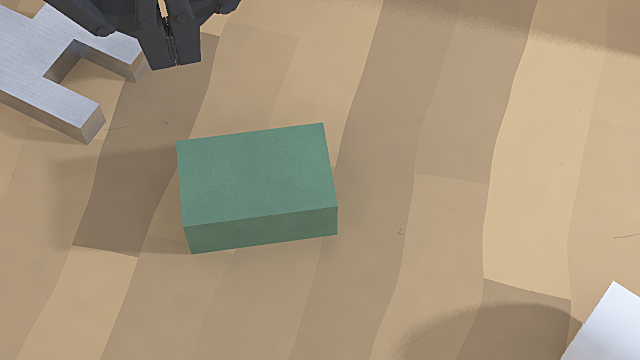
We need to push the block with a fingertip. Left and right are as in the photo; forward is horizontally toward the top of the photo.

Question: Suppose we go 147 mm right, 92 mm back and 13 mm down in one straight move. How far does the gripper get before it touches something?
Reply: About 55 mm
